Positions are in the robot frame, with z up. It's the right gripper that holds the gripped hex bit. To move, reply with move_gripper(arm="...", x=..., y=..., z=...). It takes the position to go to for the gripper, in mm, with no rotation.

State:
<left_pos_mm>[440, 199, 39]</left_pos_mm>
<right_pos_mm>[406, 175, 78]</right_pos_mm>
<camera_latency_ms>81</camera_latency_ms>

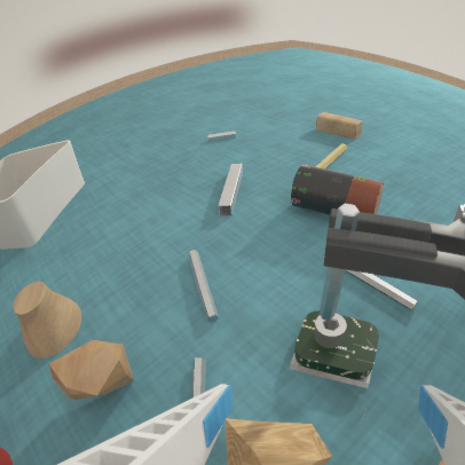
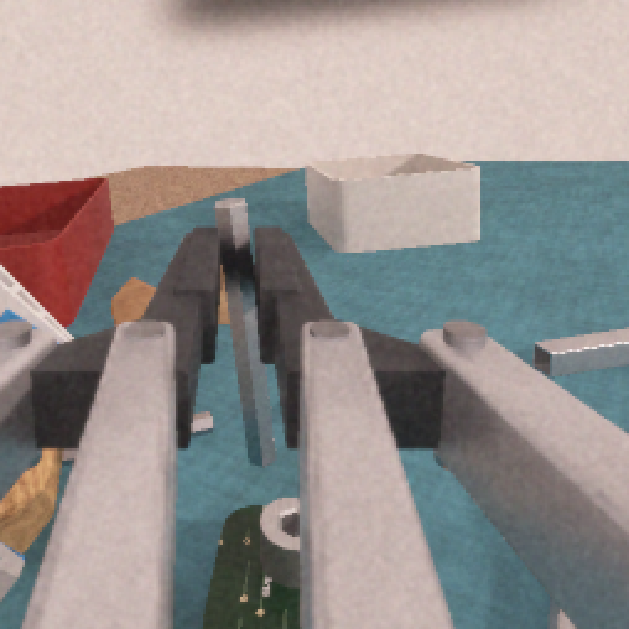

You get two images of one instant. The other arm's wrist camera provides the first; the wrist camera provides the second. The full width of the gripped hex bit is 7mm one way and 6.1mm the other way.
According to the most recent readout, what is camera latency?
81 ms
